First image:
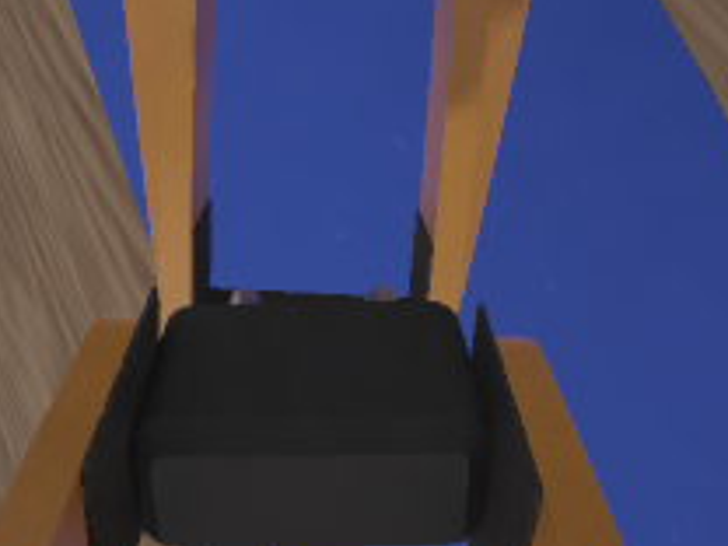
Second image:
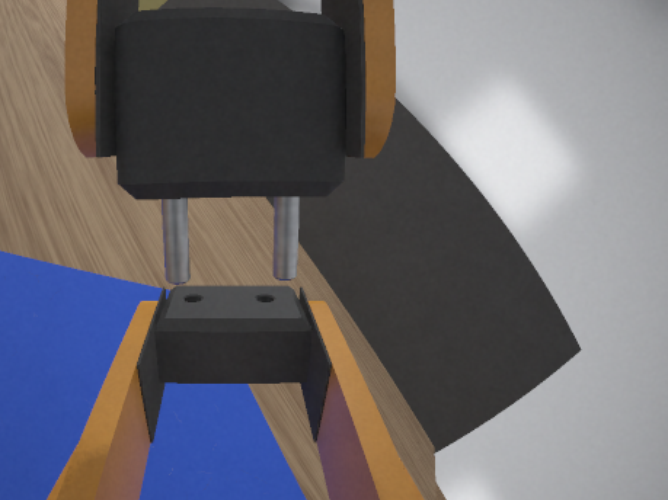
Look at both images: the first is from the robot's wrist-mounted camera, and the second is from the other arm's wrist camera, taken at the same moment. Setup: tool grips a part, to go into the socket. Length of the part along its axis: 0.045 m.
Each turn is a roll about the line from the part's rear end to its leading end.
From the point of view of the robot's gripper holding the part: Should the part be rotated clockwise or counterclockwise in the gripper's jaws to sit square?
clockwise

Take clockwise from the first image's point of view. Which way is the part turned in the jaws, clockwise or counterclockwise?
counterclockwise
